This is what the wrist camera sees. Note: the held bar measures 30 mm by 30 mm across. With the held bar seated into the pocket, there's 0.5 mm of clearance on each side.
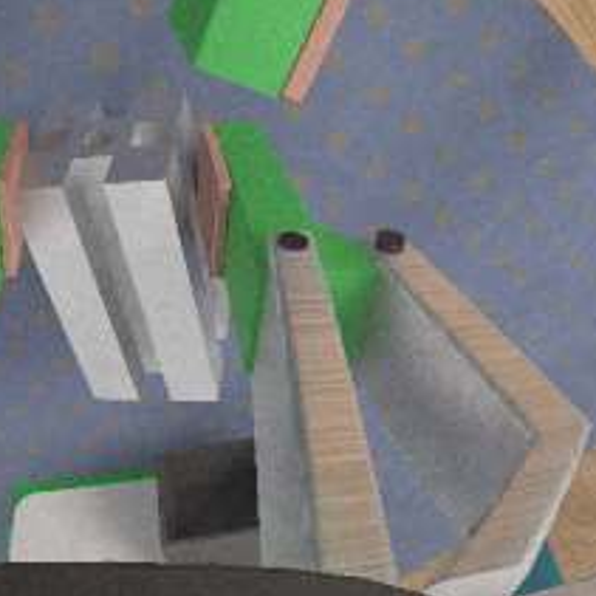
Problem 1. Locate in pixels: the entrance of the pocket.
(214, 489)

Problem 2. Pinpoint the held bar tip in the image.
(165, 351)

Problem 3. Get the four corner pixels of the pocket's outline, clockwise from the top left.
(161, 457), (258, 439), (273, 522), (167, 541)

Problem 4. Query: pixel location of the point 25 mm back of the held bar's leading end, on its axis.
(144, 283)

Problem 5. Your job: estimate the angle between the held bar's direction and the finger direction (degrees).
82

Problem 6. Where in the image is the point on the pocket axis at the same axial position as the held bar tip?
(179, 368)

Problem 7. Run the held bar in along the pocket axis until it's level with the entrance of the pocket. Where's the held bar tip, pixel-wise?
(202, 473)

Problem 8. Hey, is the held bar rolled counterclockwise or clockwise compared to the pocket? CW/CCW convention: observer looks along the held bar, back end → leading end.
Clockwise

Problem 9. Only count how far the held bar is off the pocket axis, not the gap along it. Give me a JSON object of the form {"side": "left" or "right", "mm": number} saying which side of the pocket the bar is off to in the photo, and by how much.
{"side": "left", "mm": 2.1}

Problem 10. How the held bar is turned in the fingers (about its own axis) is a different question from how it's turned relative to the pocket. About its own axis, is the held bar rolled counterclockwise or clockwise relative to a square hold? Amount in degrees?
12 degrees clockwise

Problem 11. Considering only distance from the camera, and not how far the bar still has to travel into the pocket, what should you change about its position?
Move it closer to the camera

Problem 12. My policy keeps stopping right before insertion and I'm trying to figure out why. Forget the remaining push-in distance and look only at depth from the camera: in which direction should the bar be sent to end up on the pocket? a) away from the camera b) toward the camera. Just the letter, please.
b

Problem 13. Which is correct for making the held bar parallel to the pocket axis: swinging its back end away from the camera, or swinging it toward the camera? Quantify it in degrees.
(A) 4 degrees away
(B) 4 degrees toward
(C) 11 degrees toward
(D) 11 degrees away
A

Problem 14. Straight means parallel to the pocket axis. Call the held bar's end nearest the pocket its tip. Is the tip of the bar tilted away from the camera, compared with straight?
Yes
